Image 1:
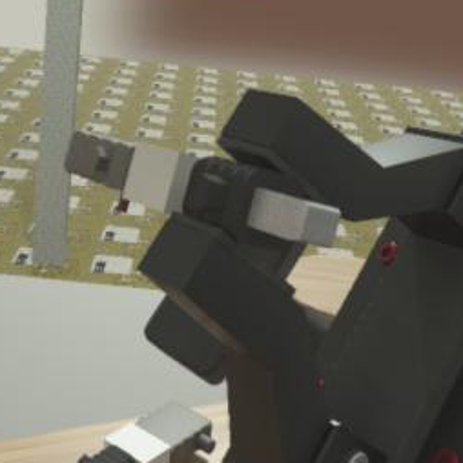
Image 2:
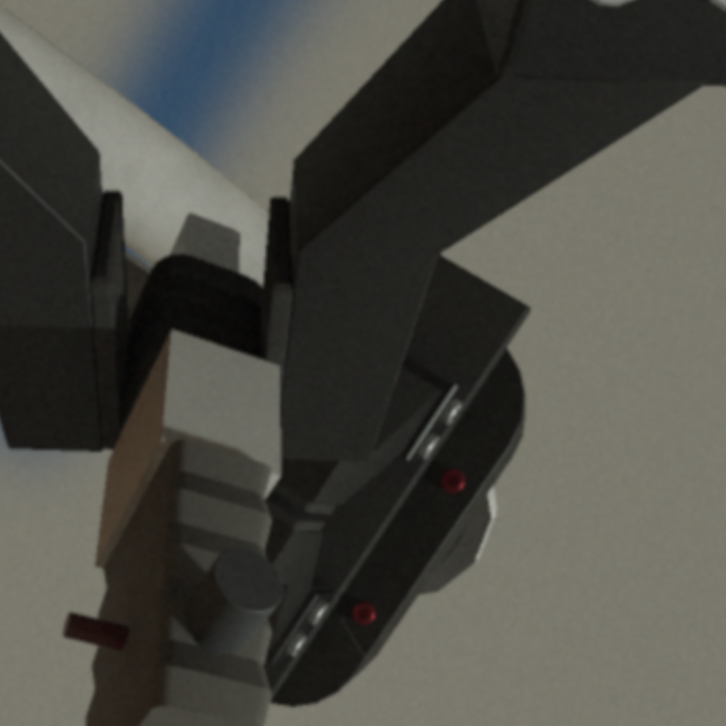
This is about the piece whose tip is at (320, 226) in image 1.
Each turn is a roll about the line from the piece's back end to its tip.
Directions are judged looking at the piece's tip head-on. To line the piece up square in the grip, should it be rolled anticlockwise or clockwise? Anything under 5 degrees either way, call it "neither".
clockwise
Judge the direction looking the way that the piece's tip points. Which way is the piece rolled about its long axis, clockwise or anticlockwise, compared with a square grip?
clockwise
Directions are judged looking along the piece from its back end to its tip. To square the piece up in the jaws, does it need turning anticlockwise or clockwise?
anticlockwise
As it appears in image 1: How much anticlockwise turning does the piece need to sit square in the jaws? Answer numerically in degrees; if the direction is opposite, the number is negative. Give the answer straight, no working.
-20
